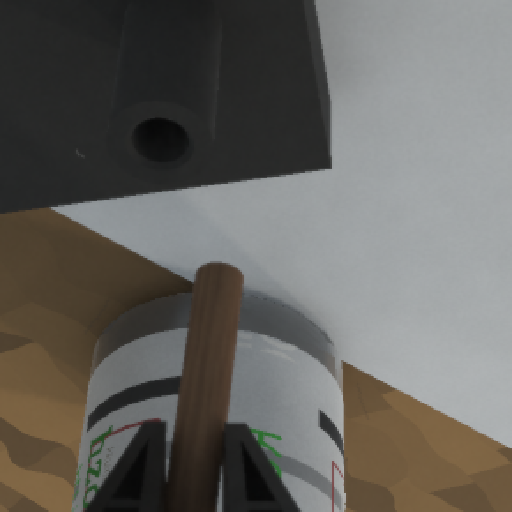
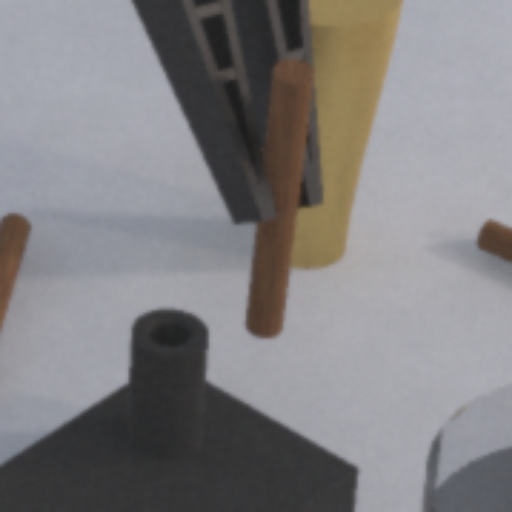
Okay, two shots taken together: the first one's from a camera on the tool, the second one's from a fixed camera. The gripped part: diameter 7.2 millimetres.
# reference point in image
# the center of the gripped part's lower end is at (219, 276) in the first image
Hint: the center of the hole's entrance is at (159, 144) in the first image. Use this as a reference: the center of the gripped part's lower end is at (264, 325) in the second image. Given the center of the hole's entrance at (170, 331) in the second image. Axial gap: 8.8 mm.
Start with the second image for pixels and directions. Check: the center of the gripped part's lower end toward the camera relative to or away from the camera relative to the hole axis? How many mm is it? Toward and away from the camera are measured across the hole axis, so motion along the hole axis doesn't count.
Toward, 7.5 mm
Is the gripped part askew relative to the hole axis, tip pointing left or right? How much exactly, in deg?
Left, 1 degree
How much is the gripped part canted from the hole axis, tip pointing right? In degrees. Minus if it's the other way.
-1
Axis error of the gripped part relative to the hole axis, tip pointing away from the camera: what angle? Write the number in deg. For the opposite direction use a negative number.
7
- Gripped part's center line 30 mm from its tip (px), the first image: (196, 458)
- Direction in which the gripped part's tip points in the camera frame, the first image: [0.12, -0.90, 0.41]
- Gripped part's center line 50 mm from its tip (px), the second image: (287, 122)
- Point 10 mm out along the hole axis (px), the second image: (172, 289)
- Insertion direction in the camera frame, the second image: [-0.01, 0.89, 0.46]
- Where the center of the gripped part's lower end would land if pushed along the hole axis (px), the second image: (261, 362)
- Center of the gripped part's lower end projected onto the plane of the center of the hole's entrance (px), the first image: (222, 232)
